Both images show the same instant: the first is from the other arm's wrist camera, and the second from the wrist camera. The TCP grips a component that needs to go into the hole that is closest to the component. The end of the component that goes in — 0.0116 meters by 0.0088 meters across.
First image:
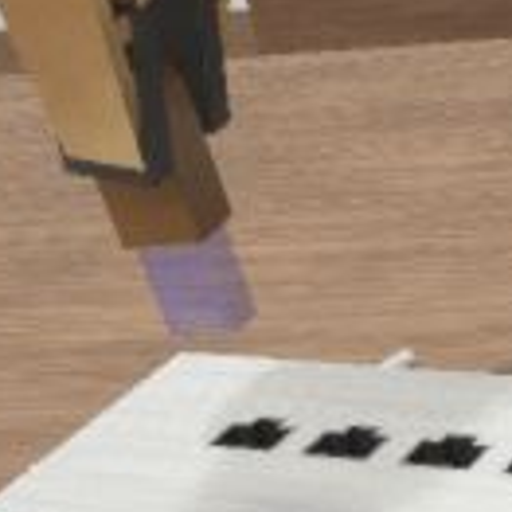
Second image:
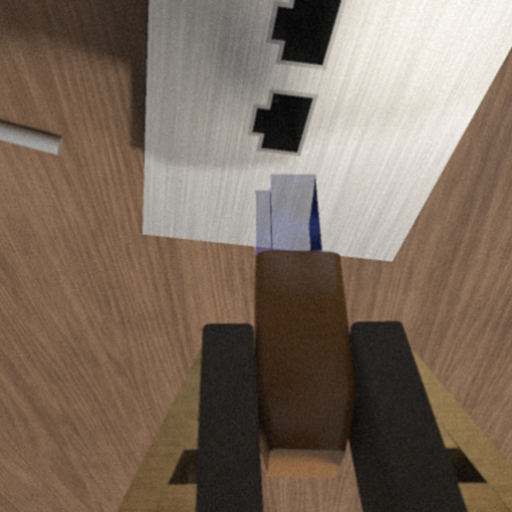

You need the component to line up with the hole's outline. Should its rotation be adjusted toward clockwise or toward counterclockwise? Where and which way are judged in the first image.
It should be adjusted toward clockwise.
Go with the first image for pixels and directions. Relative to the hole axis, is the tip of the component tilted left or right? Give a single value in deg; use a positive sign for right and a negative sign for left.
+3
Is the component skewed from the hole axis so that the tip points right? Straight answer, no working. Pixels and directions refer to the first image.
Yes
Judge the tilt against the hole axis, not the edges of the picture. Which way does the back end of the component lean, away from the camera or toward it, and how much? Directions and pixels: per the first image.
Away from the camera, 2 degrees.
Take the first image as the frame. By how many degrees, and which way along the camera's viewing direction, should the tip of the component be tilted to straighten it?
2° away from the camera
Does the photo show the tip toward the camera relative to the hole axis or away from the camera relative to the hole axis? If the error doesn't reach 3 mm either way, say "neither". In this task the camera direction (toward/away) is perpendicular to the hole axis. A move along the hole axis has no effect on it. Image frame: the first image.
neither
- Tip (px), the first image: (214, 325)
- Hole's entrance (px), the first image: (251, 436)
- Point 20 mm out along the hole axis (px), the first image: (213, 321)
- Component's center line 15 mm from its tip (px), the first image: (179, 233)
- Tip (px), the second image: (290, 200)
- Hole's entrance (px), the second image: (286, 124)
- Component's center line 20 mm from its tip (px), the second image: (296, 308)
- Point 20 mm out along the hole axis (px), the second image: (290, 203)
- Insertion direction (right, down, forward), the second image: [0.04, -0.78, 0.63]
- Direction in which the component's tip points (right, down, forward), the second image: [0.04, -0.81, 0.59]
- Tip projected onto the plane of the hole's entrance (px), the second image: (286, 123)
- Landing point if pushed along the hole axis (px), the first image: (251, 437)
